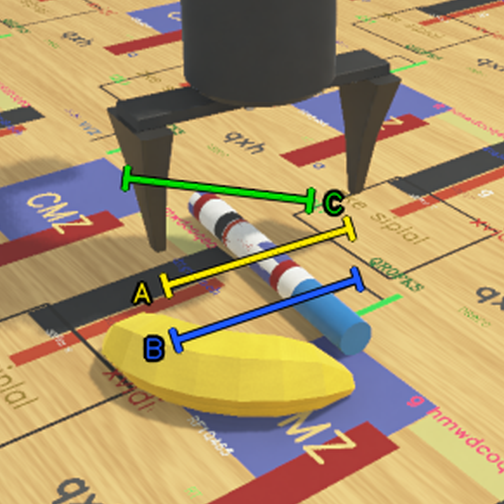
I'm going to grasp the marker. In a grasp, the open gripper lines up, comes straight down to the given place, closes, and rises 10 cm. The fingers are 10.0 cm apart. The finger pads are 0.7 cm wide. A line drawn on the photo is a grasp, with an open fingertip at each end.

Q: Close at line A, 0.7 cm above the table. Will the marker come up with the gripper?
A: Yes
